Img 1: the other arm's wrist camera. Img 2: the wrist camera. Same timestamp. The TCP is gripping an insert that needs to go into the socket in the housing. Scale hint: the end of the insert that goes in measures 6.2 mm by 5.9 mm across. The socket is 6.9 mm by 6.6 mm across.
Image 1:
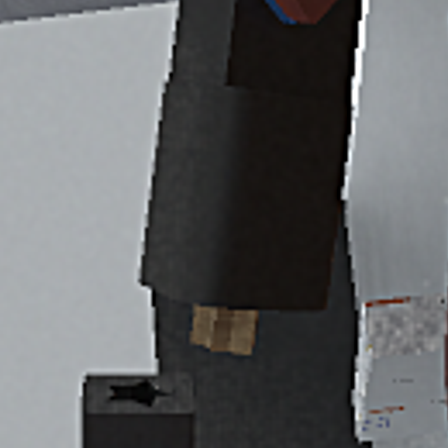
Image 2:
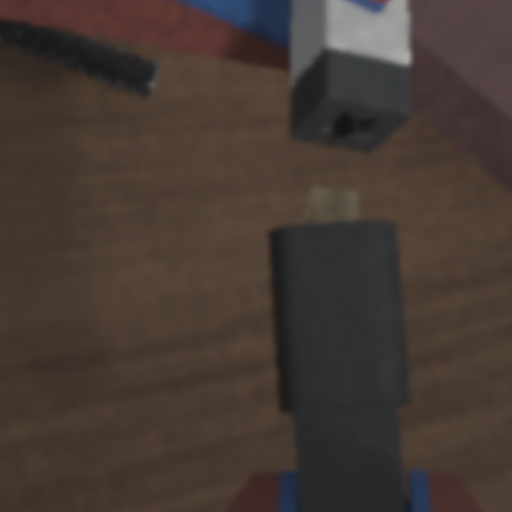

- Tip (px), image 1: (224, 347)
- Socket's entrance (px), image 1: (137, 392)
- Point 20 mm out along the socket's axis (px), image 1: (137, 184)
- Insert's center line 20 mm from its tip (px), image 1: (253, 137)
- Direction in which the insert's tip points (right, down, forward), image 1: [-0.13, 0.99, 0.03]
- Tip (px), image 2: (329, 191)
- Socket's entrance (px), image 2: (349, 127)
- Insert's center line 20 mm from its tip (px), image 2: (342, 370)
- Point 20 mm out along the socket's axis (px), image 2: (351, 307)
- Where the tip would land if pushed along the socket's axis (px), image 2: (329, 158)
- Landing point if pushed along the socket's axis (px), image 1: (223, 387)

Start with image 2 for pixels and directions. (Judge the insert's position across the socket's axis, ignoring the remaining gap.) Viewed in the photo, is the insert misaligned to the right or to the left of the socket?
Left

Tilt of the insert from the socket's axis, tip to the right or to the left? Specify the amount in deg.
Left, 3.5°

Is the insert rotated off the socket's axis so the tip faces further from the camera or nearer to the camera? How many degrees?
Nearer, 9.6°

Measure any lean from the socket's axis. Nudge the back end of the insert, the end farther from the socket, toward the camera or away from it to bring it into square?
Toward the camera

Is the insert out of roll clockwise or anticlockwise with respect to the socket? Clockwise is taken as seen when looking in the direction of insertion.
Anticlockwise

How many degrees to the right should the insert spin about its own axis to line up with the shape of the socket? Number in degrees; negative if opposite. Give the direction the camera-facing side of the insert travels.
24.9

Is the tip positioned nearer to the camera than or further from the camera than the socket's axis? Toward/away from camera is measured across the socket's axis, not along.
Further

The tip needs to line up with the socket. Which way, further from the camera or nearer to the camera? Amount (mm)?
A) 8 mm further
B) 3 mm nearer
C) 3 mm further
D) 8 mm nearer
D
